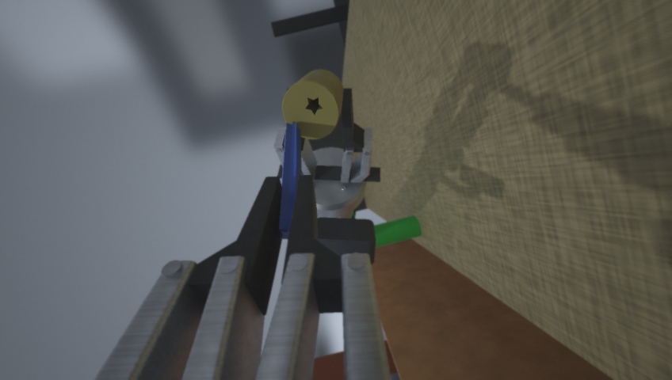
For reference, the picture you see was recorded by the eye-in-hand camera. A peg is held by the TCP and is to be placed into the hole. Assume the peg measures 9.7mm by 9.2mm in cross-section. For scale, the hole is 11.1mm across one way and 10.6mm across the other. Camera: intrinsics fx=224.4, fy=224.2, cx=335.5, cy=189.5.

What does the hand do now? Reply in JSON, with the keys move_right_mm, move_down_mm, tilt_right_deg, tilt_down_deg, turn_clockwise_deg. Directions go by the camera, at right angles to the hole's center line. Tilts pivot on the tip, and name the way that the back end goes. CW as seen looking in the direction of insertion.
{"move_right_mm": 14.2, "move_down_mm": -14.0, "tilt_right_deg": -13, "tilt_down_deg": -8, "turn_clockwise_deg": 0}
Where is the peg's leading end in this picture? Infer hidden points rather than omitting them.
x=292, y=128
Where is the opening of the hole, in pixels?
x=313, y=105
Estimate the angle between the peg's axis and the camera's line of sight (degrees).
28°
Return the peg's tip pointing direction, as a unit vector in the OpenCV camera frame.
[-0.12, -0.68, 0.72]
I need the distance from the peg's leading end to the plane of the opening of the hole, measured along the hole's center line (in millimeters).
1 mm
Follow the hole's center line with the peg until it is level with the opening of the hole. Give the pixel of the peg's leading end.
x=293, y=127
